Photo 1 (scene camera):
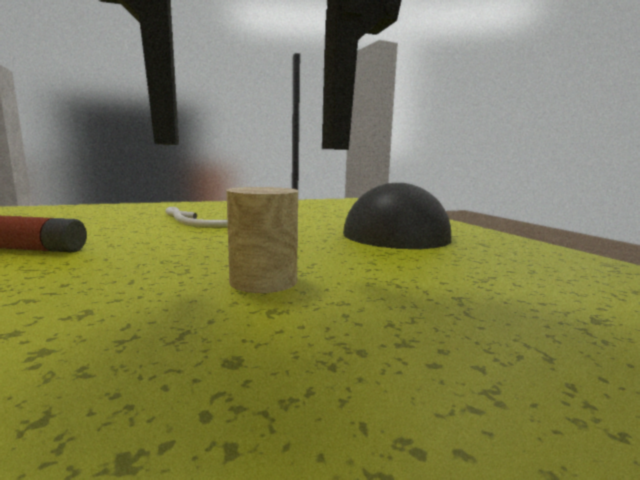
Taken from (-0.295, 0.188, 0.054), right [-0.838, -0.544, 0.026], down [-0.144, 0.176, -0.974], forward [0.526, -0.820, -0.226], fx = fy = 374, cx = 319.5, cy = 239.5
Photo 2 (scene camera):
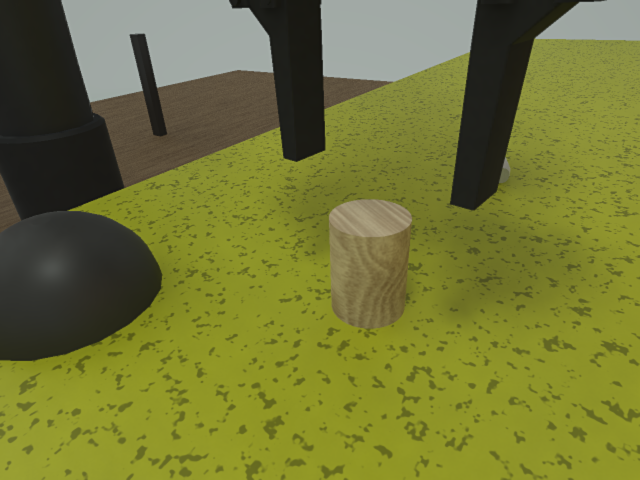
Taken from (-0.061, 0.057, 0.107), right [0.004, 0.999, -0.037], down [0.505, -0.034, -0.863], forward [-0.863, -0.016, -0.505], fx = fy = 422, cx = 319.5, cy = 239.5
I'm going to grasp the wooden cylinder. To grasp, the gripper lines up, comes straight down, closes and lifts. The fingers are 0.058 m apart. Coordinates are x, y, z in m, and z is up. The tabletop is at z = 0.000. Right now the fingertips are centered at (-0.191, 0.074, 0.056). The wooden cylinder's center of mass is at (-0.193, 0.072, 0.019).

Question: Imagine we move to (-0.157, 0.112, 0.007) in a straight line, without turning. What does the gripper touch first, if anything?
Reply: The wooden cylinder
